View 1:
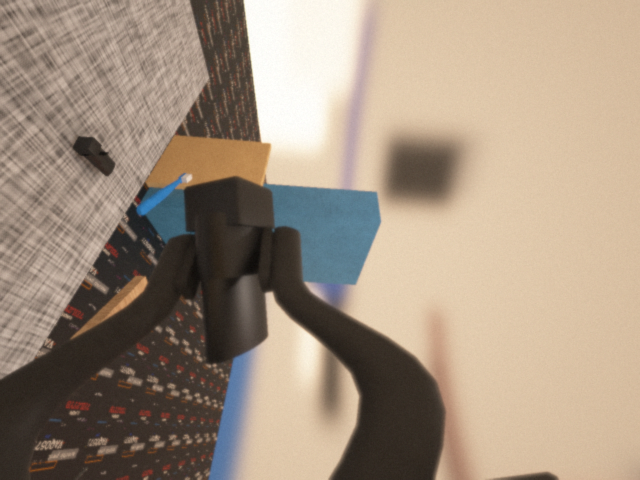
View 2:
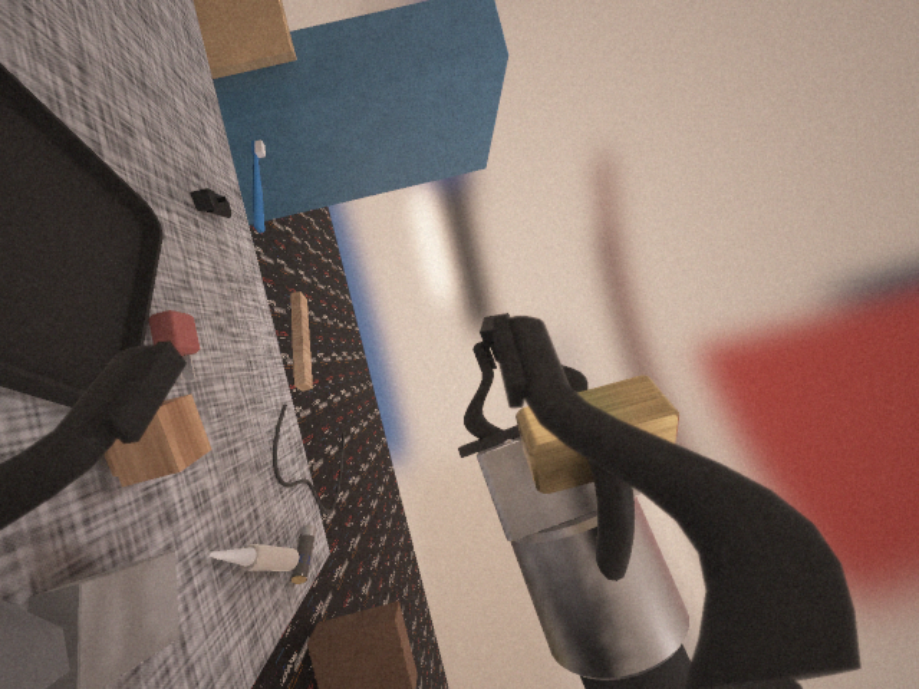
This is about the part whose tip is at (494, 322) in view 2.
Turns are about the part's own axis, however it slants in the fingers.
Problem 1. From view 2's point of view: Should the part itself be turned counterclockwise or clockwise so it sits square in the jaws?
Counterclockwise

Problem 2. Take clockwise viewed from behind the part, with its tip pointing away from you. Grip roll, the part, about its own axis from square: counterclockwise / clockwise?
Counterclockwise
